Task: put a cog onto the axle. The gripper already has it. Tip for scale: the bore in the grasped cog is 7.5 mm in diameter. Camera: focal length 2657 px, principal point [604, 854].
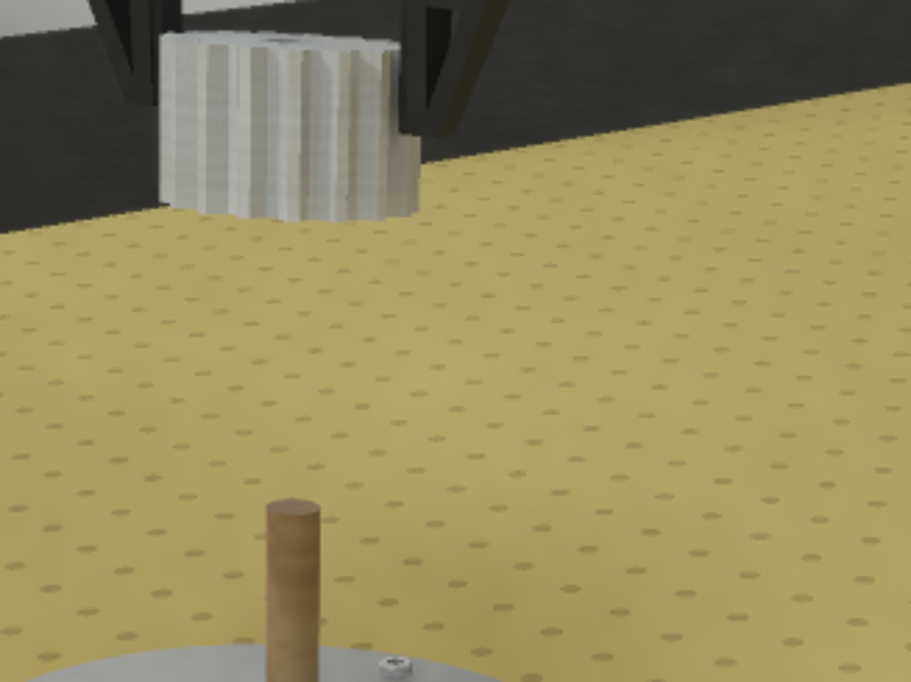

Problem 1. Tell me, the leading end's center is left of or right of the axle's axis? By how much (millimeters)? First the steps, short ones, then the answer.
Leading end at [290, 205], axle at [293, 506]
Gap along the axis ≈ 38.4 mm
Pushed straight on, it lands at [288, 510]
Its miss has a component of 5.0 px left
Scale that way ≈ 7.91 px/mm
Offset = 5.0 / 7.91 = 0.6 mm
Answer: 0.6 mm left
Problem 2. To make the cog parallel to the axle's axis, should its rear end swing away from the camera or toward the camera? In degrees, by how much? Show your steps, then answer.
If it were straight, the cog would be seen about 80° from end-on
It's seen about 83° from end-on
Its rear end leans 83 - 80 = 3° away from the camera, so its leading end points toward the camera
Answer: 3 degrees toward
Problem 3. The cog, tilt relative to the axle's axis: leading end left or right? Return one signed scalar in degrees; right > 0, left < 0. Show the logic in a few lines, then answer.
Leading end at [290, 205]
10 mm back along its center line: [291, 120]
If it were straight, that would be at [290, 120]
The difference has a component of 0.7 px right
At about 8.41 px/mm, that's 0.7 / 8.41 = 0.1 mm
Its rear end leans asin(0.1 / 10) = 1° that way, so its leading end points left
Answer: -1
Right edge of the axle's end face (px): [321, 507]
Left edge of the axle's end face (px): [265, 506]
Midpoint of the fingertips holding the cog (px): [288, 117]
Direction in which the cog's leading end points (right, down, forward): [-0.06, 0.94, 0.35]
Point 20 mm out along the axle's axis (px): [294, 351]
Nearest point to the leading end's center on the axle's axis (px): [295, 202]
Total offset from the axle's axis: 1.8 mm
